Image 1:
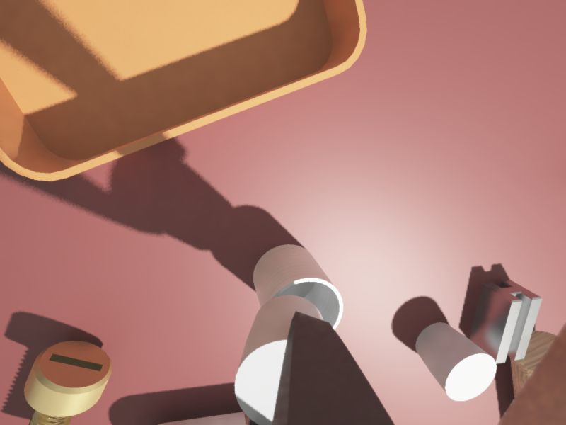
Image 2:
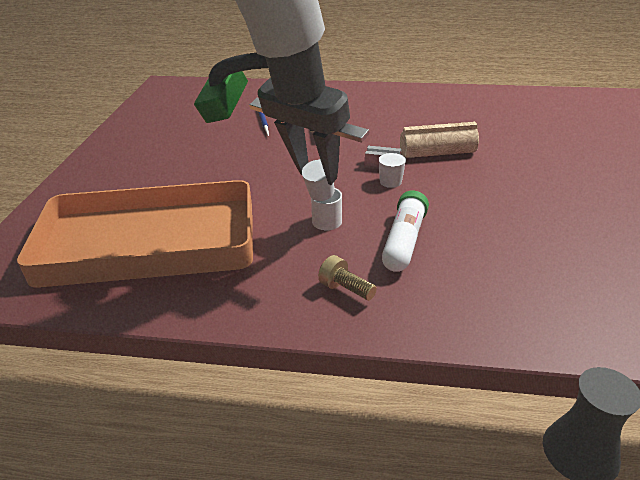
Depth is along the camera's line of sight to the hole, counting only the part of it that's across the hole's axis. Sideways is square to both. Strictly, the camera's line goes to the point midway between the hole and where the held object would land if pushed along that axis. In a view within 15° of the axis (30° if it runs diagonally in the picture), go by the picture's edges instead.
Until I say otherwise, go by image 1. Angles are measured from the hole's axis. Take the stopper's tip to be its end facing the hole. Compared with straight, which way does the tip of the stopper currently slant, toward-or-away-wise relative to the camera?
Away from the camera

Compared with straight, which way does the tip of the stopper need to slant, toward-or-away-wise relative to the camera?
Toward the camera

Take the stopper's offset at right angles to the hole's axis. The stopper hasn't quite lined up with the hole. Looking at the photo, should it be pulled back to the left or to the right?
It should be pulled back to the right.

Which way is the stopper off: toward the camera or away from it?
Toward the camera, 5.8 mm.

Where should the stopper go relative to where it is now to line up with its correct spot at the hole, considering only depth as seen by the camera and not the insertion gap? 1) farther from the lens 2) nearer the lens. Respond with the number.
1

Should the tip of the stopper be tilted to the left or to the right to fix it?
The tip should be tilted to the left.
